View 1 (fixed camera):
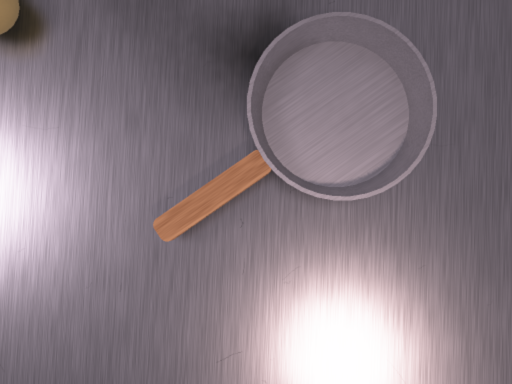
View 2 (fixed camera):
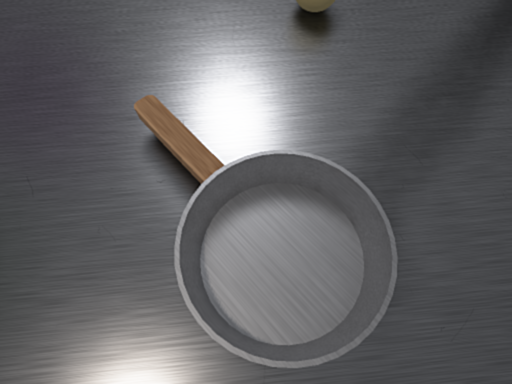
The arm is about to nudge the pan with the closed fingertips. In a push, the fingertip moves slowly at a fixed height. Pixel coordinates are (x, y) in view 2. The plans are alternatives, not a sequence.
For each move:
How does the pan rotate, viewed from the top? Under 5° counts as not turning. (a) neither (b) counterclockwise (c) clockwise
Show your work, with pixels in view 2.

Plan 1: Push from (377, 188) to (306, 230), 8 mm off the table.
Center of mass: (275, 245)
Looking along the push, its line passes 1 mm left of the center of mass.
That leaves almost no lever to turn it.
Answer: a

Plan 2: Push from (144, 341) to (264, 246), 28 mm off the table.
Center of mass: (275, 245)
Looking along the push, its line passes 2 mm left of the center of mass.
That leaves almost no lever to turn it.
Answer: a

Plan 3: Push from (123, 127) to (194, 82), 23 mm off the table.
Center of mass: (275, 245)
Looking along the push, its line passes 172 mm left of the center of mass.
Pushing on the left turns it clockwise.
Answer: c

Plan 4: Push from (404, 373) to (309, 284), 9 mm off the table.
Center of mass: (275, 245)
Looking along the push, its line passes 4 mm left of the center of mass.
That leaves almost no lever to turn it.
Answer: a

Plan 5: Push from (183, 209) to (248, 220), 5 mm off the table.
Center of mass: (275, 245)
Looking along the push, its line passes 20 mm left of the center of mass.
Pushing on the left turns it clockwise.
Answer: c
